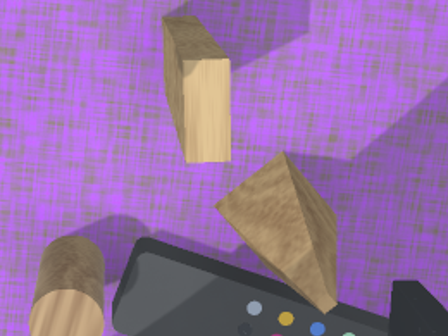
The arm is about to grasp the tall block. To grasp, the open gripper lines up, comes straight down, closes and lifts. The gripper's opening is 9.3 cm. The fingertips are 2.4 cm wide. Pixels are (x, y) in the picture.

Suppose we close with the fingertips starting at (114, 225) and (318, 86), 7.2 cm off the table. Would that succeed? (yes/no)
no
